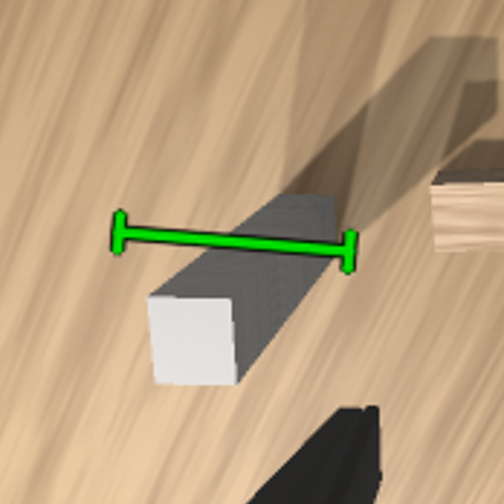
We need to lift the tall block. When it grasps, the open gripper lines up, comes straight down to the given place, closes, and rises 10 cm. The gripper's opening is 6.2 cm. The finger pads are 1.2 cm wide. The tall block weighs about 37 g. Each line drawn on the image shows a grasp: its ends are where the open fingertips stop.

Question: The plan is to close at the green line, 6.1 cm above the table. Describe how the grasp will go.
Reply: It's held firmly, and lifts cleanly.
